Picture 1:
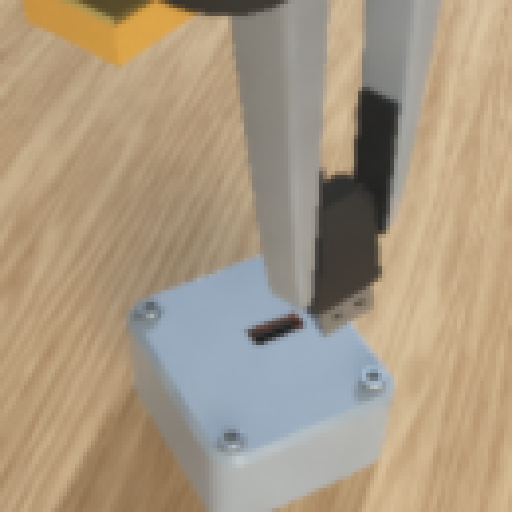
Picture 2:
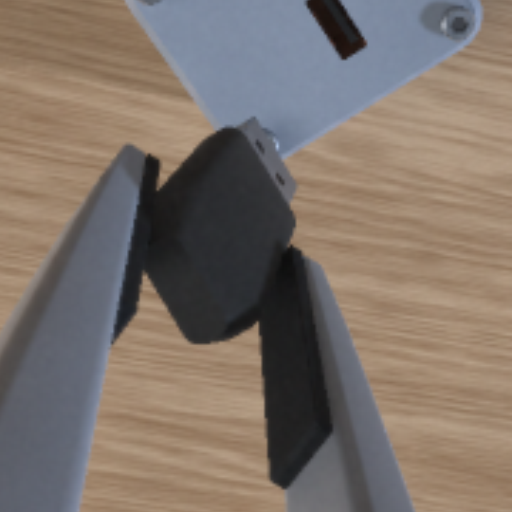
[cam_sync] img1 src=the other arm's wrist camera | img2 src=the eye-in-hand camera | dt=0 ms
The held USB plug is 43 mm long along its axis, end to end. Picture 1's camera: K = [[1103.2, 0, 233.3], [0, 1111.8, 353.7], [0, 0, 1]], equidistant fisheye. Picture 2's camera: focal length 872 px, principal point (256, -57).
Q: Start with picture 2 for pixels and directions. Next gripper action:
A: Swing the held USB plug's rear end 12° right and 13° away from the camera, pivoting on its leading end. Move the held USB plug 17 mm right and 9 mm towards the camera. Then push it straight in.
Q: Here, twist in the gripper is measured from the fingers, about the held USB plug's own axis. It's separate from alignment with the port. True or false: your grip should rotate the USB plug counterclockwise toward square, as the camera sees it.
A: True
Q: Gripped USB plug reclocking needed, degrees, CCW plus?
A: +21°
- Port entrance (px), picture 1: (276, 328)
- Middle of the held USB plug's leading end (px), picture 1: (343, 314)
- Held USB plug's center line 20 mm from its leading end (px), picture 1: (335, 263)
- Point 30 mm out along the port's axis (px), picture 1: (281, 229)
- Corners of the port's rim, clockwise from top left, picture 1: (245, 330), (295, 311), (306, 326), (256, 347)
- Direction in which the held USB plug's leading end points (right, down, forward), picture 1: [0.16, 0.42, 0.89]
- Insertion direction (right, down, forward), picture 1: [-0.01, 0.64, 0.77]
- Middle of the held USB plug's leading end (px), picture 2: (264, 158)
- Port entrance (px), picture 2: (336, 23)
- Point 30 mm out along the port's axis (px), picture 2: (372, 90)
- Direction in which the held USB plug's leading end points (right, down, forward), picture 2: [0.19, -0.06, 0.98]
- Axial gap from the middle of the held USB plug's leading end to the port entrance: 22 mm
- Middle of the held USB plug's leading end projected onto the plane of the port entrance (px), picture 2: (254, 100)
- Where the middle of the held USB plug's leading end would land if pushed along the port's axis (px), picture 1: (335, 383)
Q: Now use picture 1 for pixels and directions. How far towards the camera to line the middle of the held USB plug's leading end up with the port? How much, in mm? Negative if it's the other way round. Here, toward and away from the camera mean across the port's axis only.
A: -14
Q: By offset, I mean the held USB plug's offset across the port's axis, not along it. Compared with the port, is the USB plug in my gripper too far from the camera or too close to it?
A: It's too close to the camera.
